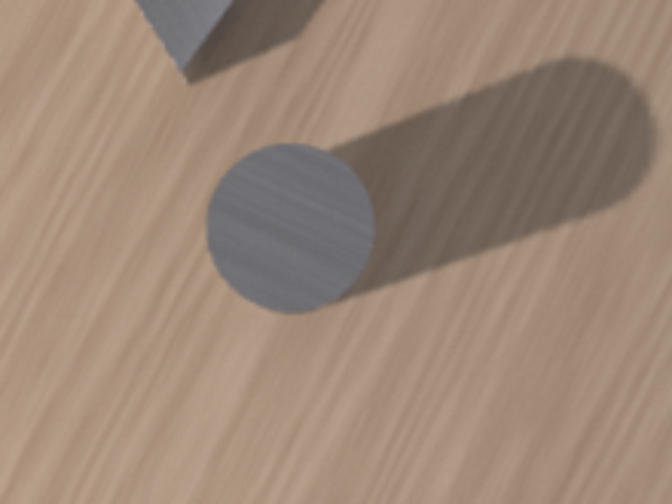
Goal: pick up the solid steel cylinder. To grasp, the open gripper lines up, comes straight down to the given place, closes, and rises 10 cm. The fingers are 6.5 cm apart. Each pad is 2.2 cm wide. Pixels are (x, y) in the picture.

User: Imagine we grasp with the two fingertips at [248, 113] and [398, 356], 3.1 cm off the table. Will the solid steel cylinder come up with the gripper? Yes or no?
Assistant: Yes
